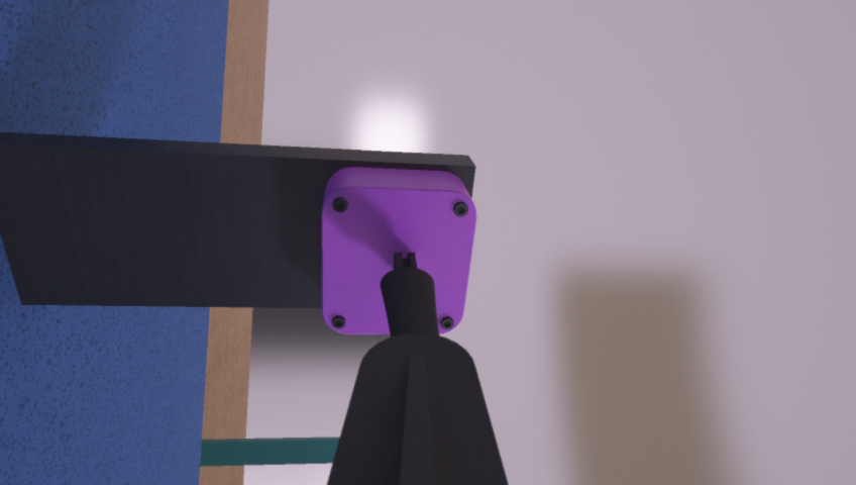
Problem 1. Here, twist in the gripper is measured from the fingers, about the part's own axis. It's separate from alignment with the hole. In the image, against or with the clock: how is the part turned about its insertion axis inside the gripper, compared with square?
with the clock
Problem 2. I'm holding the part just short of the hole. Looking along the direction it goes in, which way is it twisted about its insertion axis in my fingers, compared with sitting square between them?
Clockwise
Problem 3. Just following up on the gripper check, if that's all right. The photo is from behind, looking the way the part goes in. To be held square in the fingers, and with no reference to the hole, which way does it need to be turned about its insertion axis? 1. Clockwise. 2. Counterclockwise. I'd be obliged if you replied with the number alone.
2
